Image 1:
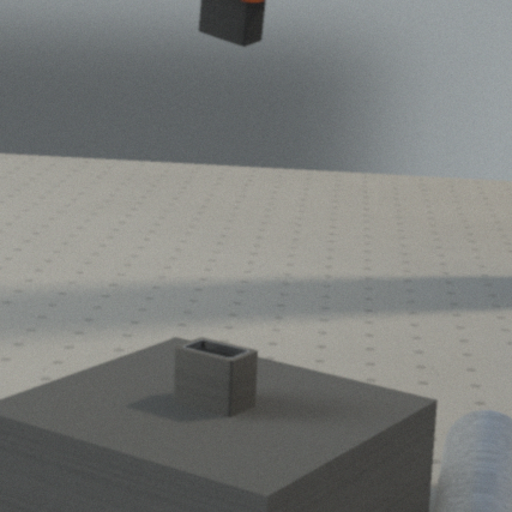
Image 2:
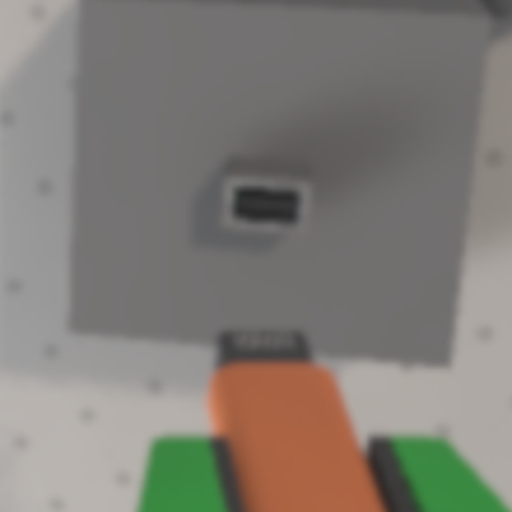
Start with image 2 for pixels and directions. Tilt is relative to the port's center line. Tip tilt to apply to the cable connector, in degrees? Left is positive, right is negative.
-11°
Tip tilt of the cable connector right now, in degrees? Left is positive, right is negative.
+11°
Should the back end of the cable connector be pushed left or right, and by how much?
Left, 11°
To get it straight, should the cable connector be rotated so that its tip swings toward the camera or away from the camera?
Away from the camera
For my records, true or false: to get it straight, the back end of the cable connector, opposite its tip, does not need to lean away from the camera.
True
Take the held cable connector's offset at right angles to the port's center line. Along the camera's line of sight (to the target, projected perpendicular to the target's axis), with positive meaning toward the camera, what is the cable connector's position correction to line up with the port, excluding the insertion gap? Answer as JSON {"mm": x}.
{"mm": -1.4}
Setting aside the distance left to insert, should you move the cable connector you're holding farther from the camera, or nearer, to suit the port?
Farther
